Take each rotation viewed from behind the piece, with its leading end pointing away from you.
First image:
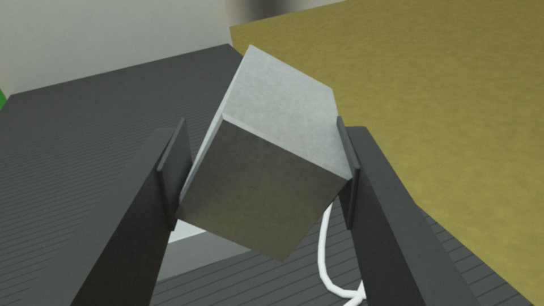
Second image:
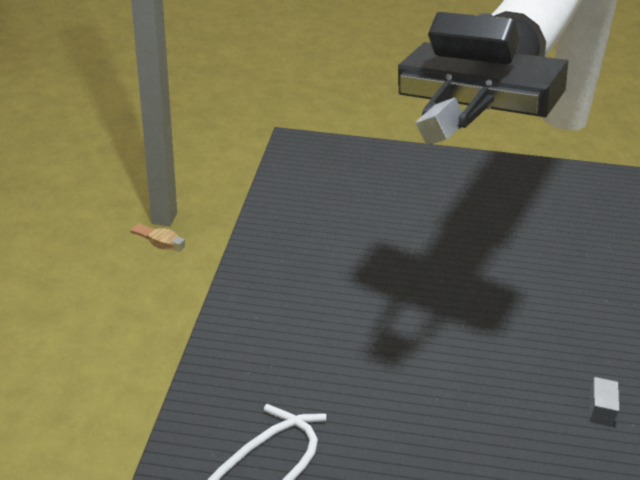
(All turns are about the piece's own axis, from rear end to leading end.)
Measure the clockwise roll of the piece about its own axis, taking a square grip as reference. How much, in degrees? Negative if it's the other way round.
29
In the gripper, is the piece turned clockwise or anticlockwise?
clockwise
